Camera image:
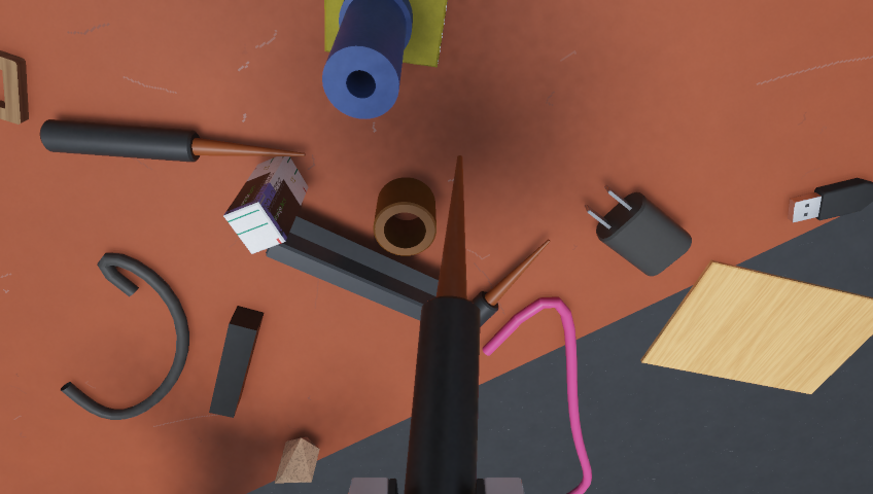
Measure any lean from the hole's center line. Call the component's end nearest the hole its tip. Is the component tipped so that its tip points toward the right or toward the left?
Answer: Its tip points toward the right.

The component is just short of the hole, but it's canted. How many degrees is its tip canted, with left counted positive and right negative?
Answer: -2°

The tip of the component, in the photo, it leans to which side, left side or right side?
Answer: right

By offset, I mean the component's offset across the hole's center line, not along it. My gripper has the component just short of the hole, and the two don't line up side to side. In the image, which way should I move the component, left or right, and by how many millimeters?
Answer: Left, 30 mm

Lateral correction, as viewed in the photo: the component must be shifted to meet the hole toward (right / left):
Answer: Left

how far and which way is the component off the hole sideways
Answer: 30 mm right

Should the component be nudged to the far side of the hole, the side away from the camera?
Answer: No

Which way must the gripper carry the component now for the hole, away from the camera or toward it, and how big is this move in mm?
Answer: Toward the camera, 9 mm.

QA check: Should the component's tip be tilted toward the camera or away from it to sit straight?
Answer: The tip should be tilted 15° away from the camera.

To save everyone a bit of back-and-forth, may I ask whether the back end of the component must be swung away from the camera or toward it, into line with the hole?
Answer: Toward

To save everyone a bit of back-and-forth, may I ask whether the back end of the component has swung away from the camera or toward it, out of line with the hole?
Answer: Away
